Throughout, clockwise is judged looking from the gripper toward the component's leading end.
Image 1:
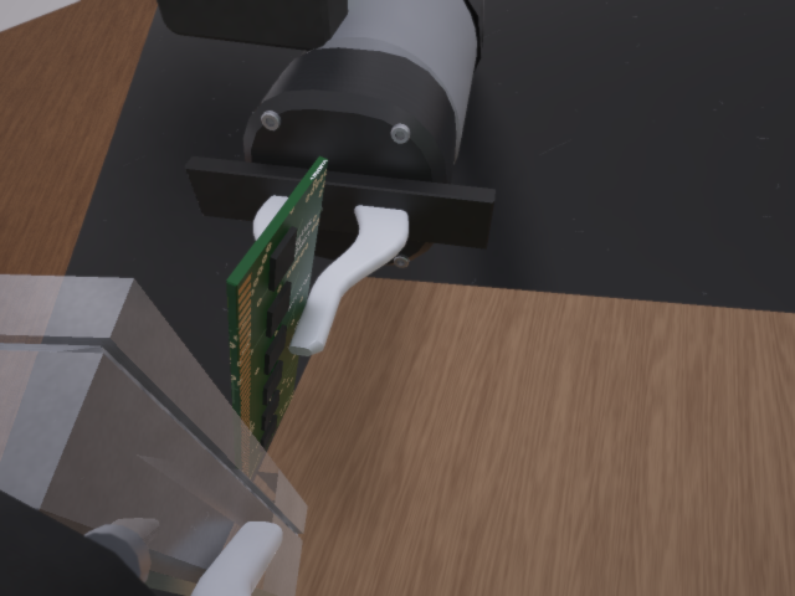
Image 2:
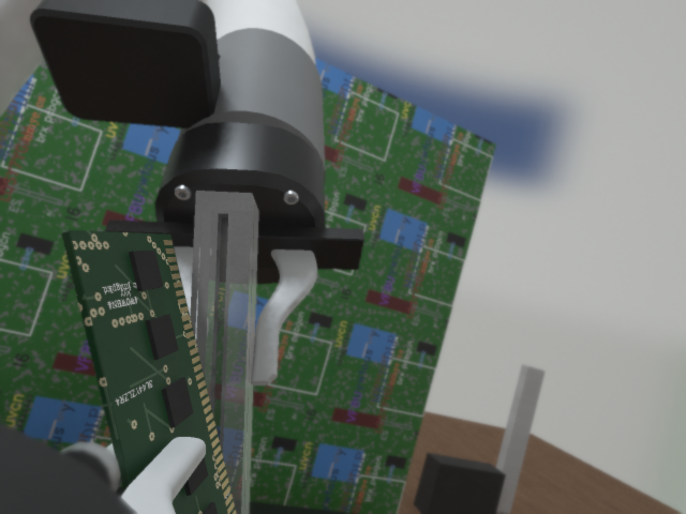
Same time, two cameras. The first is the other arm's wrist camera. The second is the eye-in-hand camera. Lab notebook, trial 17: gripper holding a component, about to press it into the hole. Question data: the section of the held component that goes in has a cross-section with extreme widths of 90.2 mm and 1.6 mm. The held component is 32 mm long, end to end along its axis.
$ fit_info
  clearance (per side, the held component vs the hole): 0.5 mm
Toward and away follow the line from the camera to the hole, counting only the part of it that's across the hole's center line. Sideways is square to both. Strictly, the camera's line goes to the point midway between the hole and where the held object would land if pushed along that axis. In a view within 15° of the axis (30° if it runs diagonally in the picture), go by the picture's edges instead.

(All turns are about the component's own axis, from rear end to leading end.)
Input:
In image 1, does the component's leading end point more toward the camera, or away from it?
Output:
toward
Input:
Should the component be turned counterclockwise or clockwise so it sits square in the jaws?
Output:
clockwise
